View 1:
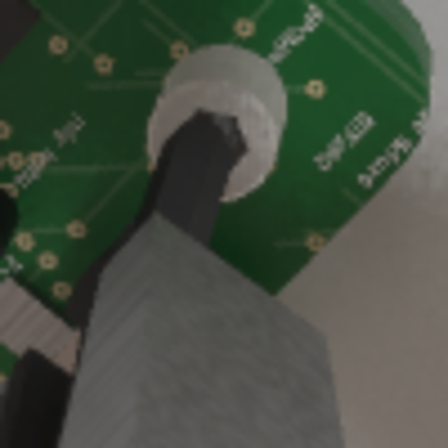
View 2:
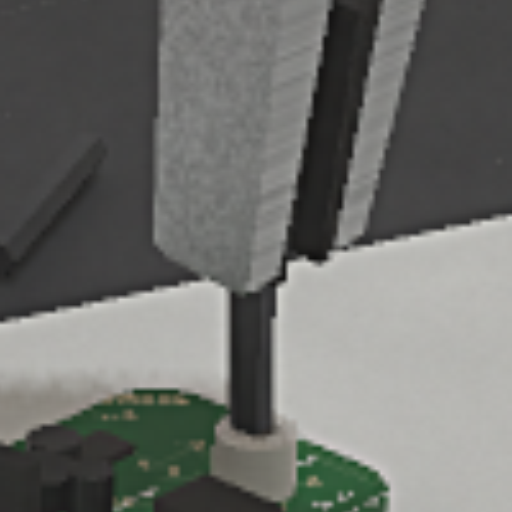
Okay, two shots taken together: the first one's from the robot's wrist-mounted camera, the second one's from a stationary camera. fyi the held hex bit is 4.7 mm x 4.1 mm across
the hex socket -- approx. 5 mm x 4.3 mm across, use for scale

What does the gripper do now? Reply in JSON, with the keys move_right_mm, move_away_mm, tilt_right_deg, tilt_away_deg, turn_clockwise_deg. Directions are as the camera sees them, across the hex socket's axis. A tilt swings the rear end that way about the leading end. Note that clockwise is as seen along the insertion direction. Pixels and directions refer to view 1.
{"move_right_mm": 0.6, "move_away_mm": -0.4, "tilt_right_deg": -1, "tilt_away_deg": -9, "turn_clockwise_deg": 1}

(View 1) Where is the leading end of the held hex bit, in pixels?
[199, 147]

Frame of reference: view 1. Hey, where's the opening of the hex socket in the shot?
[211, 143]

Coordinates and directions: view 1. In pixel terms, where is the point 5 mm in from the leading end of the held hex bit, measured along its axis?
[185, 189]

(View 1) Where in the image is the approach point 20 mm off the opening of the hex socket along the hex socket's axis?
[163, 281]

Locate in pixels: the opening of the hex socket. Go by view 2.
[256, 427]

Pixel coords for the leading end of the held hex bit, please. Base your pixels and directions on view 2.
[250, 424]

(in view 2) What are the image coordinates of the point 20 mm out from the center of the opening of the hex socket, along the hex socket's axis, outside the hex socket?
[266, 246]

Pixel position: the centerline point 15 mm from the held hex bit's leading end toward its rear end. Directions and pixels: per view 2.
[251, 299]

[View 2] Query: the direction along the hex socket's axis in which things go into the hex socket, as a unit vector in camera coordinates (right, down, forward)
[-0.03, 0.91, 0.42]

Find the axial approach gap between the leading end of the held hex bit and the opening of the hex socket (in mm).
0.4 mm

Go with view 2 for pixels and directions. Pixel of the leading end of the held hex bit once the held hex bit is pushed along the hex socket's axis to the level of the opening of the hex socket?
[250, 427]

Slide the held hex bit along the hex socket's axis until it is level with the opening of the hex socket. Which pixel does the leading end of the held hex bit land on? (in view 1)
[200, 145]
